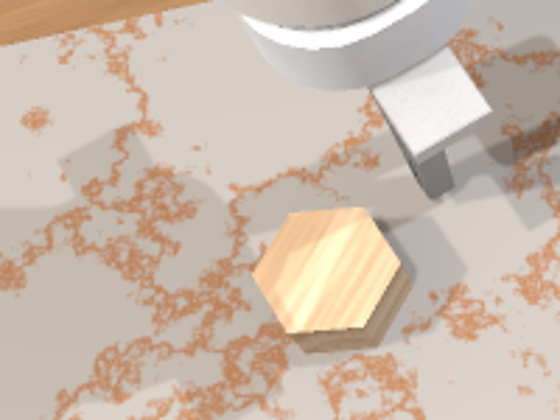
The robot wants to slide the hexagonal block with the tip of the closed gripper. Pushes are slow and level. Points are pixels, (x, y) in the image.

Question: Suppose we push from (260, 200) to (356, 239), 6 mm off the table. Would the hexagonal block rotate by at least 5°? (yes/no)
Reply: yes

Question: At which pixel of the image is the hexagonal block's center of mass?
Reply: (334, 280)

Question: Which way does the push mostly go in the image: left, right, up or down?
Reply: right
